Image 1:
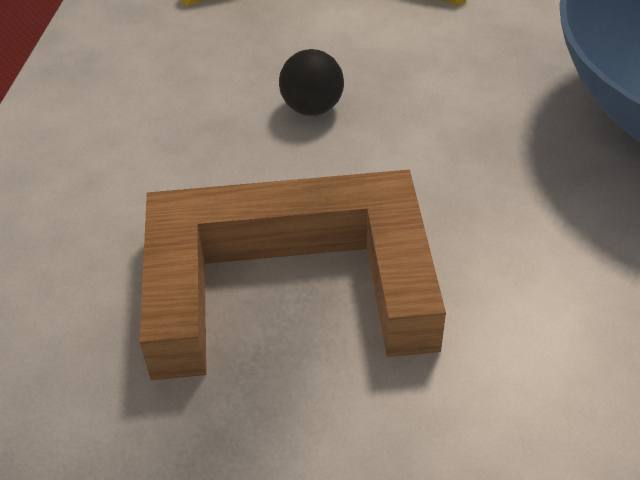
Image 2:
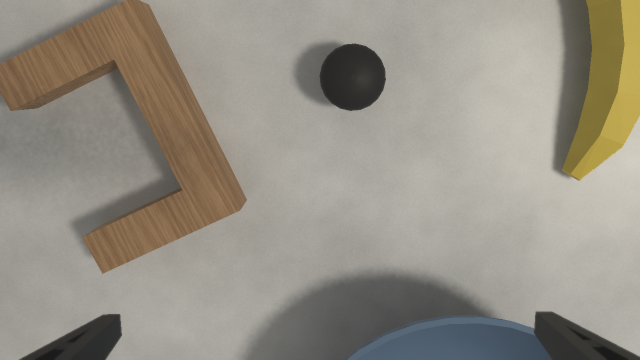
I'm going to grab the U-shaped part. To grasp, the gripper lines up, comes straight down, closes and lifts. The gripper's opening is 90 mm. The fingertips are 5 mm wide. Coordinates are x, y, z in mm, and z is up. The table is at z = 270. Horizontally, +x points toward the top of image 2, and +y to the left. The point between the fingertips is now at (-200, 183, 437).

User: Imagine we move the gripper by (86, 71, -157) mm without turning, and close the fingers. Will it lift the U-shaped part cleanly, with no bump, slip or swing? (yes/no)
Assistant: no
